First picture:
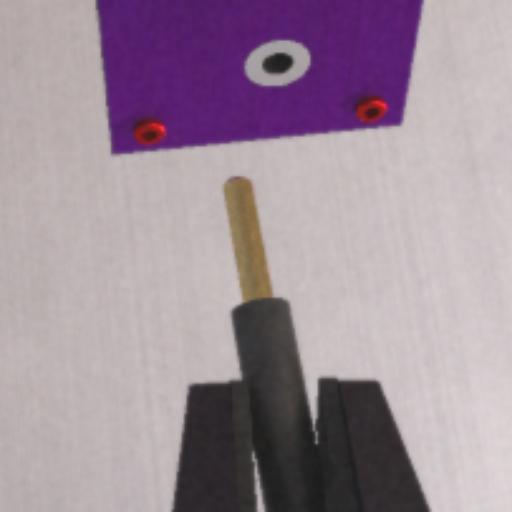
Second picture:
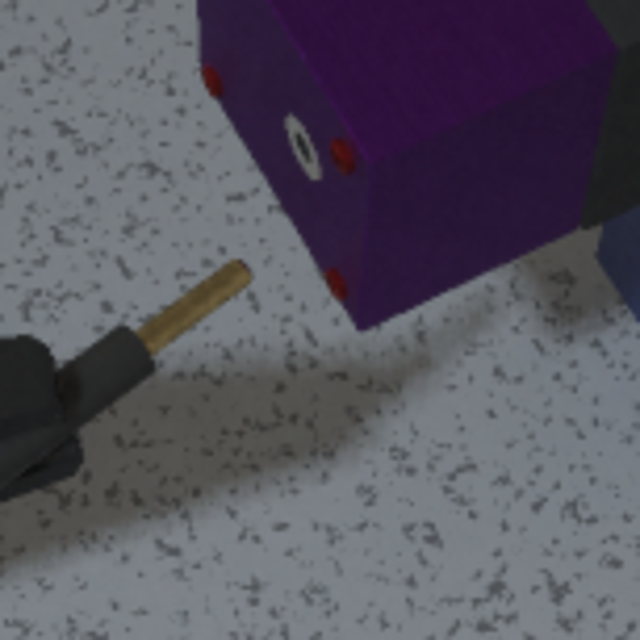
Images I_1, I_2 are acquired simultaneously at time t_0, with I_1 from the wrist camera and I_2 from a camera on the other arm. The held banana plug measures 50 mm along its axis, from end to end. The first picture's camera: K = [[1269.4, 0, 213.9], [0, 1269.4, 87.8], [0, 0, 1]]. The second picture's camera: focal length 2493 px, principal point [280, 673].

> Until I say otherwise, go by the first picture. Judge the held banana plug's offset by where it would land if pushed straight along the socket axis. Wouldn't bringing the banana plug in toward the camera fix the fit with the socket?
Yes

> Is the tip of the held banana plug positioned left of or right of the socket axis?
left

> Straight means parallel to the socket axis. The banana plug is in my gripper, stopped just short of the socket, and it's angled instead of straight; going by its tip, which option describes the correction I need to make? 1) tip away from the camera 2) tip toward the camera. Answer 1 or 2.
1

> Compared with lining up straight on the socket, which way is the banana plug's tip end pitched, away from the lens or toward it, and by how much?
Toward the lens, 12.7°
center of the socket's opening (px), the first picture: [277, 63]
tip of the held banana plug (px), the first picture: [236, 180]
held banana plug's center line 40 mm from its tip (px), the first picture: [292, 484]
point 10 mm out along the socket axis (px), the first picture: [290, 119]
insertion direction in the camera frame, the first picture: [-0.13, -0.73, 0.67]
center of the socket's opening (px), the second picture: [303, 147]
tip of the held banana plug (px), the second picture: [245, 268]
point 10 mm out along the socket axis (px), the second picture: [234, 180]
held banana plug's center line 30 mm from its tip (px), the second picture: [63, 403]
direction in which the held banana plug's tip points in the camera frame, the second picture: [0.76, -0.60, 0.25]
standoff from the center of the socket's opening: 1.3 cm
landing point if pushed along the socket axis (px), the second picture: [333, 227]
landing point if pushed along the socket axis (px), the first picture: [223, 109]

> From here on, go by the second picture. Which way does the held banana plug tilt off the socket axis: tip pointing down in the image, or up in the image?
up

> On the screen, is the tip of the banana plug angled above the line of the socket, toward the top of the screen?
Yes
